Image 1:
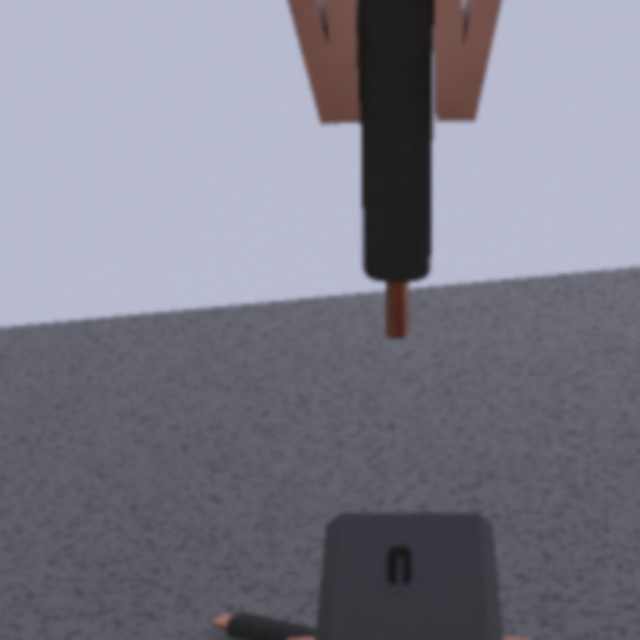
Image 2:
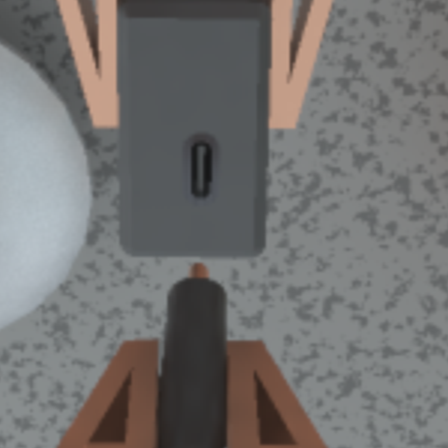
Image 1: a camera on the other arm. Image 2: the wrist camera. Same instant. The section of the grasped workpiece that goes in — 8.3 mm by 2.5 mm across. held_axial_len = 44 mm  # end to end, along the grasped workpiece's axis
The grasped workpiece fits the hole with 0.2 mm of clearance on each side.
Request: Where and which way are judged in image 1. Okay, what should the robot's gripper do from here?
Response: Shift the grasped workpiece 5.9 mm to the near side. Then push it straight in.
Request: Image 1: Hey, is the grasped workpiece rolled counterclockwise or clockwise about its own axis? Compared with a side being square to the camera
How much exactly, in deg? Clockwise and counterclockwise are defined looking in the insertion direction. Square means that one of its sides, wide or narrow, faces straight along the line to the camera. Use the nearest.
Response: 0°
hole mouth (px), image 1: [399, 565]
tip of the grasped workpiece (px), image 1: [397, 326]
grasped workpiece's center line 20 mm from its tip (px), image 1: [396, 145]
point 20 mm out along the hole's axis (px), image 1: [399, 416]
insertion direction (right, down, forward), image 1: [0.00, 0.82, 0.57]
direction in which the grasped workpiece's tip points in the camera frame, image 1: [0.00, 0.83, 0.55]
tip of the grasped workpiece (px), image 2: [198, 291]
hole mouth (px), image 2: [200, 170]
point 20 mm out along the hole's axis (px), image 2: [198, 223]
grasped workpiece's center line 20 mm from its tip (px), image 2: [194, 367]
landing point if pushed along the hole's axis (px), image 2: [201, 208]
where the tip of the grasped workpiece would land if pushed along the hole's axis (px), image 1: [398, 539]
